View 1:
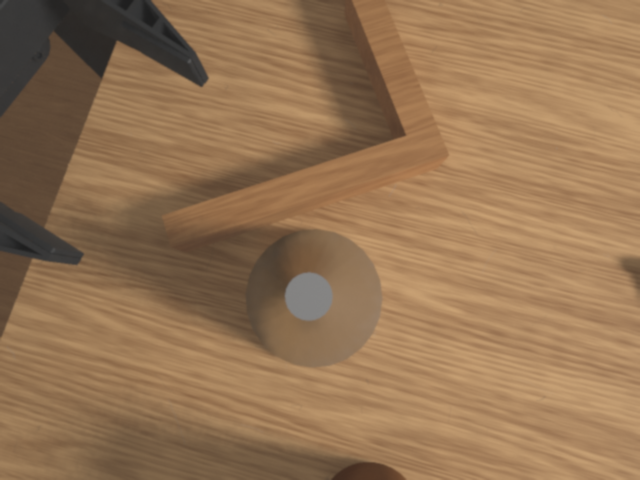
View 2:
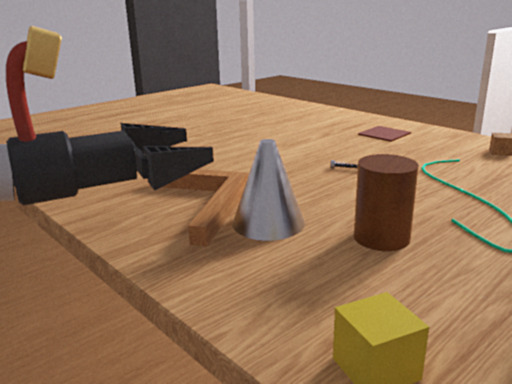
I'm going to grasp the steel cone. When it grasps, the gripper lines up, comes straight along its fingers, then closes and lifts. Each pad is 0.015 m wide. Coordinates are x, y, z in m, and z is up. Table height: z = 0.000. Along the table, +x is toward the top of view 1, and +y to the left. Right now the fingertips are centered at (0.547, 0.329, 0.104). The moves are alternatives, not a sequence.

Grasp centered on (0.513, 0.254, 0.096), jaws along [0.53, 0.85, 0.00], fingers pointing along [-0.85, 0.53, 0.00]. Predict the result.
The fingers miss it, and close on air.

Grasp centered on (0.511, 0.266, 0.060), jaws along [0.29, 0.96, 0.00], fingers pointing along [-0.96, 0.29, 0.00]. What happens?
It slips out of the fingers as they lift.

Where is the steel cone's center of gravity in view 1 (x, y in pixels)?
(312, 296)
